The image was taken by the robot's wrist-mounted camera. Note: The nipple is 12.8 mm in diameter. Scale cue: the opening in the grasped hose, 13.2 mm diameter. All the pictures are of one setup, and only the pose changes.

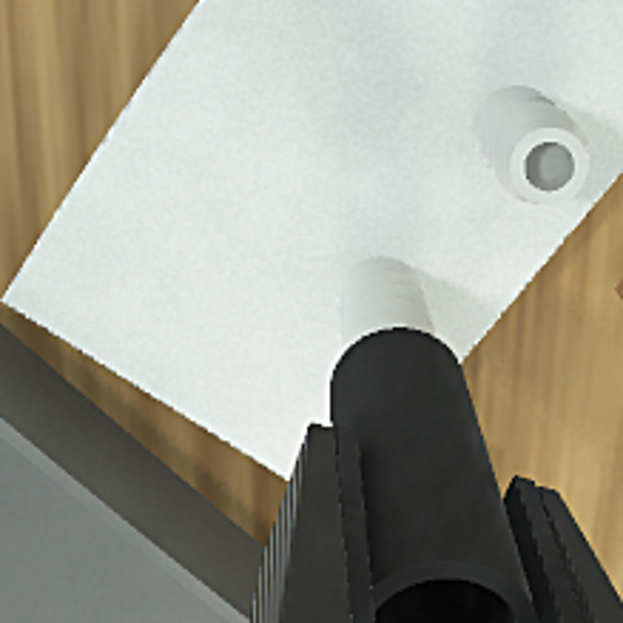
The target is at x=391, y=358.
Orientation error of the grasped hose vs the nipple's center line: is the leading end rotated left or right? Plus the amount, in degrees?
0°

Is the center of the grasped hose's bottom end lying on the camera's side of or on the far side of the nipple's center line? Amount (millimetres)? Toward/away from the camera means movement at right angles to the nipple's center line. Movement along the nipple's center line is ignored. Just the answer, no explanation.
0 mm

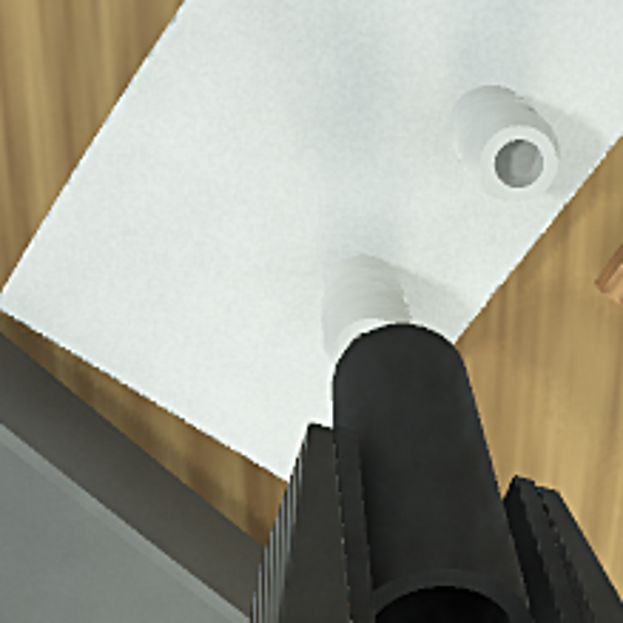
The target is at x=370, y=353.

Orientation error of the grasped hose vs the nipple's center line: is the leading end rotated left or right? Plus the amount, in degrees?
1° right

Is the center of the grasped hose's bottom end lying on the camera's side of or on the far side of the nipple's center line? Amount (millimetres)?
1 mm to the camera's side

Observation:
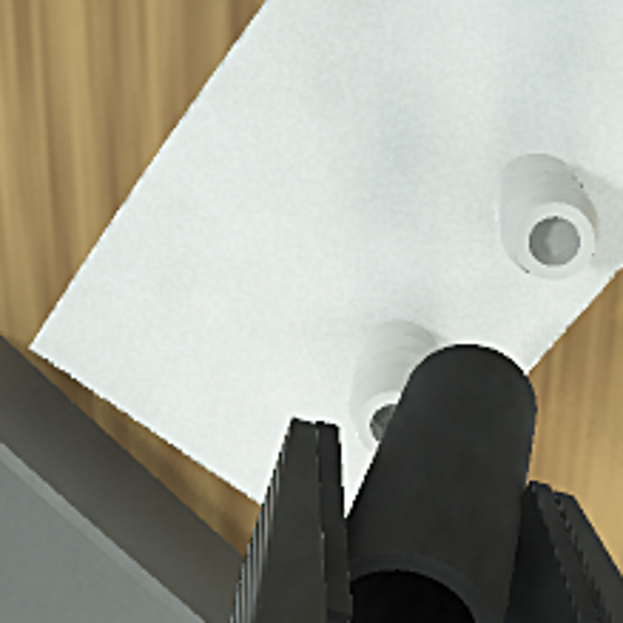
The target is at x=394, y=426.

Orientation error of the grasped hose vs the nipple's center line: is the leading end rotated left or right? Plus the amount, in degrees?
8° right

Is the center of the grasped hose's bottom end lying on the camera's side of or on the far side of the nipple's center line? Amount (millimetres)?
6 mm to the camera's side

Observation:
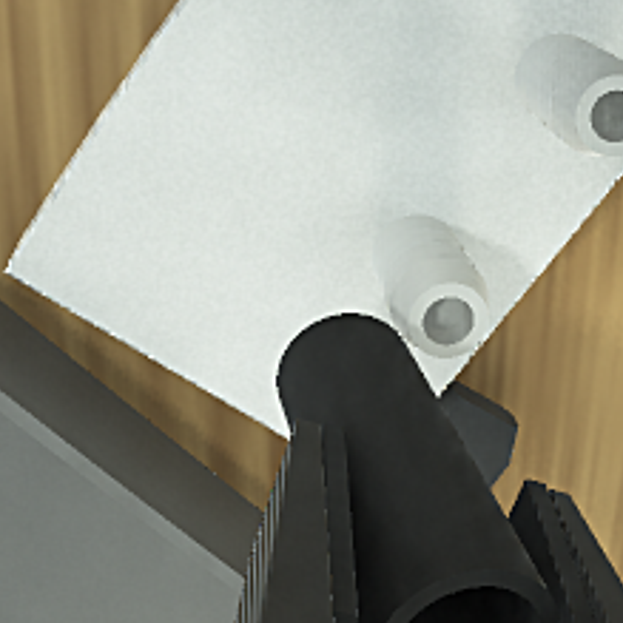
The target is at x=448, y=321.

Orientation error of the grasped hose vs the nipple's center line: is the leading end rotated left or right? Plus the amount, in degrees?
5° left

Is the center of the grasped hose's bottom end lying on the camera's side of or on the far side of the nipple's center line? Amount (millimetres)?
1 mm to the far side

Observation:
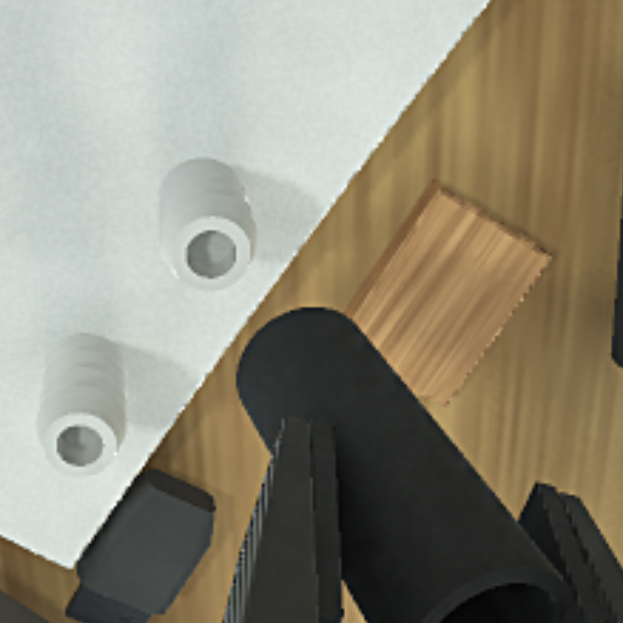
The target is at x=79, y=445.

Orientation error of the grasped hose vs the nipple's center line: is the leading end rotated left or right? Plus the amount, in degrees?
11° left

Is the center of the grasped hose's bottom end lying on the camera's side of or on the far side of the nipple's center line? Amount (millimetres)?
15 mm to the camera's side

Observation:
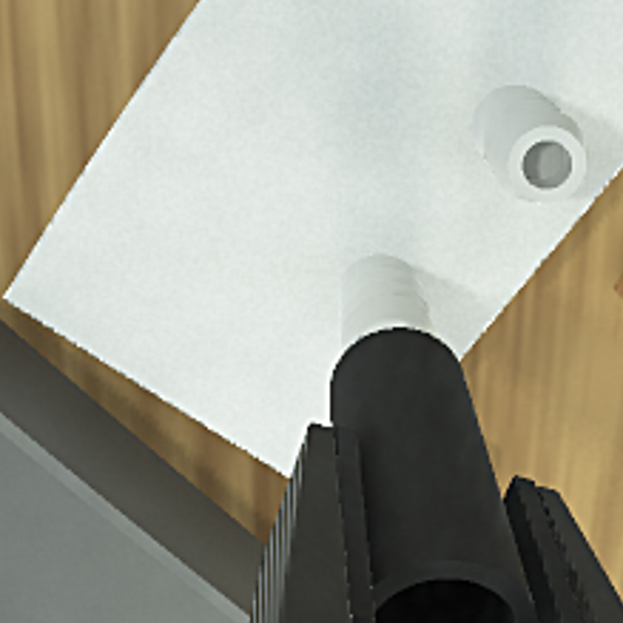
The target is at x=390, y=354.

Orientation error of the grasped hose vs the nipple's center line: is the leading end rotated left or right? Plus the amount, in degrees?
0°

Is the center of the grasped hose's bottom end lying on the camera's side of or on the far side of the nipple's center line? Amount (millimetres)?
0 mm

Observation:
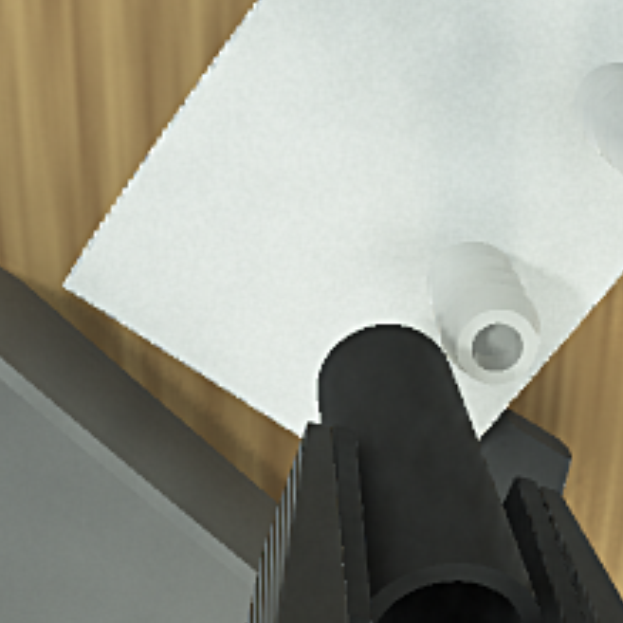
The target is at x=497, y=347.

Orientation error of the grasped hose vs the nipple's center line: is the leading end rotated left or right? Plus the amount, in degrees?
2° left

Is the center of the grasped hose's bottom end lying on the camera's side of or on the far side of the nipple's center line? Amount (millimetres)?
1 mm to the far side

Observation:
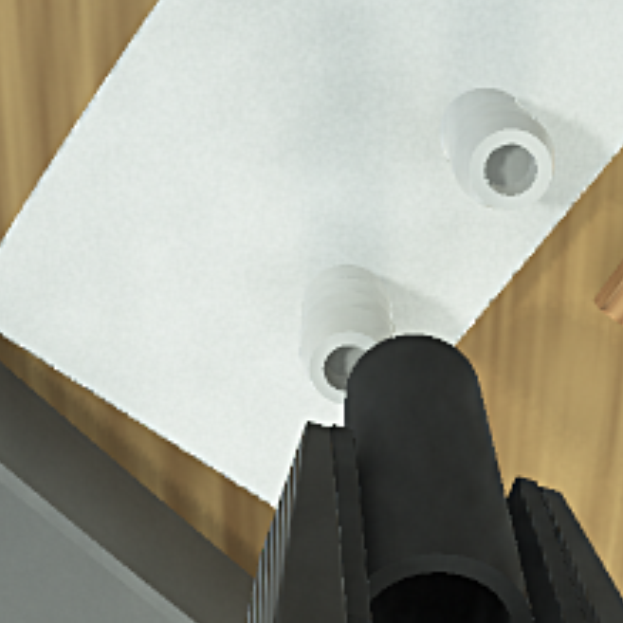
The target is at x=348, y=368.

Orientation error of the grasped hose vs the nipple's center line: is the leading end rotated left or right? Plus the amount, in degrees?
2° right

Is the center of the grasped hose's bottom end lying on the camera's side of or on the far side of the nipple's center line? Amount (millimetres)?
2 mm to the far side
